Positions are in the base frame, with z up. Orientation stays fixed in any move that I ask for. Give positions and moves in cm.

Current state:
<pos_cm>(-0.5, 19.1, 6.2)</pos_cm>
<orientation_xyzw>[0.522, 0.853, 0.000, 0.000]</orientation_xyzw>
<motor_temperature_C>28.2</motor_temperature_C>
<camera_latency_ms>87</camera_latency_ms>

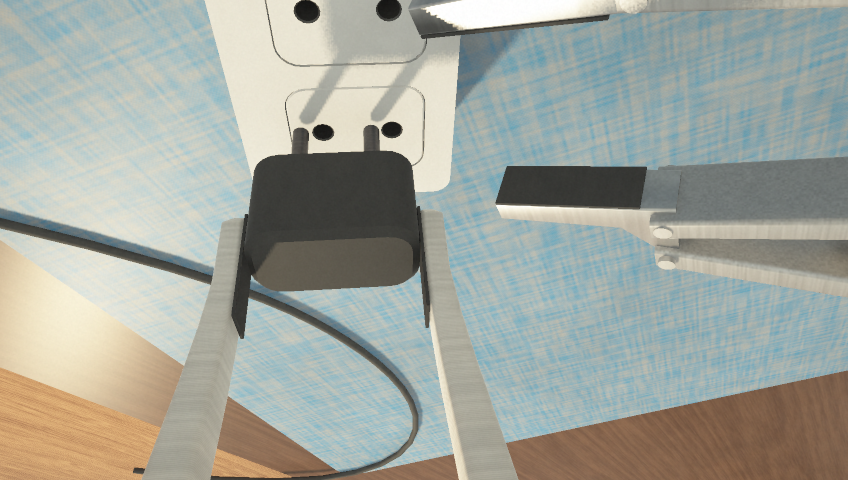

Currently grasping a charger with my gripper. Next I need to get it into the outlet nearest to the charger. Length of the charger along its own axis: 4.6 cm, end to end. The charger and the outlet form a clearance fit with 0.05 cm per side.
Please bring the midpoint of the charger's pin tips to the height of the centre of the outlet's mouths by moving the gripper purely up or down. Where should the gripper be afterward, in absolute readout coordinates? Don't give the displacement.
(-0.5, 19.1, 6.0)
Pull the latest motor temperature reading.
28.2 C
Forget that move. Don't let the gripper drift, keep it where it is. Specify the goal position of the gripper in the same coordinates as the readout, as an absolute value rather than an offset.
(-0.5, 19.1, 6.2)
